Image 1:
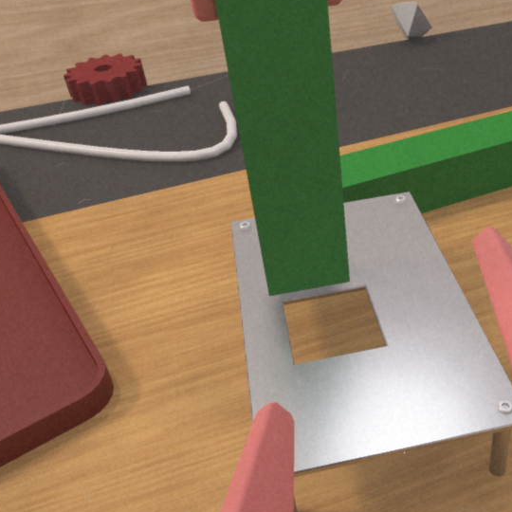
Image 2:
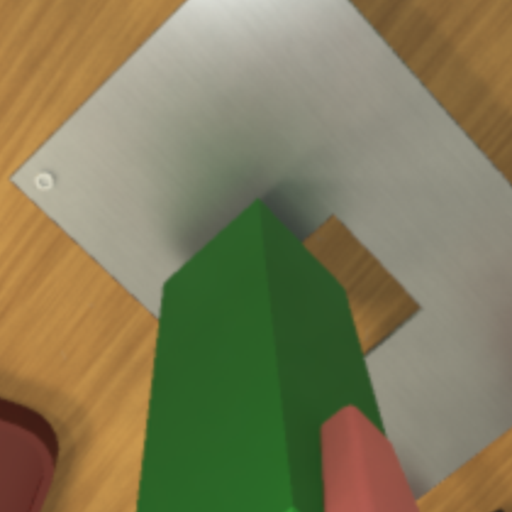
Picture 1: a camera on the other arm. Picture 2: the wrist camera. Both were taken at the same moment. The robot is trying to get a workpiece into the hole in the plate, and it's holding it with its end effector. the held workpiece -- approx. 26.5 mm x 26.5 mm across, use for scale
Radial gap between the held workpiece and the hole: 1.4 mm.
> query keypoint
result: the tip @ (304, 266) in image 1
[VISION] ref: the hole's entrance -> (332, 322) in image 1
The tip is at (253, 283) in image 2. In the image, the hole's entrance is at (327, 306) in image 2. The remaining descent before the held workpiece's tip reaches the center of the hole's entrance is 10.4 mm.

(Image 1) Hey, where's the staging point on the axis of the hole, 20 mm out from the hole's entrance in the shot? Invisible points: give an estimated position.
(327, 275)
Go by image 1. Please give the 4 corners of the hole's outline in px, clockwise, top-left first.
(282, 301), (365, 285), (386, 345), (294, 363)
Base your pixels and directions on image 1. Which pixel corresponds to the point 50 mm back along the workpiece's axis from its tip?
(286, 135)
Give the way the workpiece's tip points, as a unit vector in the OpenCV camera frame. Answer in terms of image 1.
[0.06, 0.80, 0.60]
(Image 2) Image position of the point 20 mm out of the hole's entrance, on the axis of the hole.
(336, 344)
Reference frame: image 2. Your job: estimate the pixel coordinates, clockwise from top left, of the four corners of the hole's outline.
(233, 304), (333, 216), (421, 308), (322, 391)
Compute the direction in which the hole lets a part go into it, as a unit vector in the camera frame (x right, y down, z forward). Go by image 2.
[0.00, -0.40, 0.91]
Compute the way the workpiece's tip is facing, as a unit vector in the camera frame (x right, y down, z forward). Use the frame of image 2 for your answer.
[0.00, -0.40, 0.91]
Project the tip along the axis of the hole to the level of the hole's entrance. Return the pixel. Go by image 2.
(252, 265)
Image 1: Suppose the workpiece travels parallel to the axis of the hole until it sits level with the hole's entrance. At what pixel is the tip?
(307, 289)
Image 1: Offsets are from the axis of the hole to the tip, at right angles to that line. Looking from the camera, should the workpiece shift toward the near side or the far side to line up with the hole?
Near side
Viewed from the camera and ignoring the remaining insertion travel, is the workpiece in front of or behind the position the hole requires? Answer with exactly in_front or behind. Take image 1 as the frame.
behind
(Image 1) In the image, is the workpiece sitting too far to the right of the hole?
No
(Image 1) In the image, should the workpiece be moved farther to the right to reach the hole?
Yes
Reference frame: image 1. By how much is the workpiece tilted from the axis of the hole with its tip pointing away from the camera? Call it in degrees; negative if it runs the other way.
0
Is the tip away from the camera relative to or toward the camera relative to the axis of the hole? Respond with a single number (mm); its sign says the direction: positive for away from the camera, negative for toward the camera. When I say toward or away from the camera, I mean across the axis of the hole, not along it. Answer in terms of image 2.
-12
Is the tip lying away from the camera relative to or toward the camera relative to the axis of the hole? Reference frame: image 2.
toward
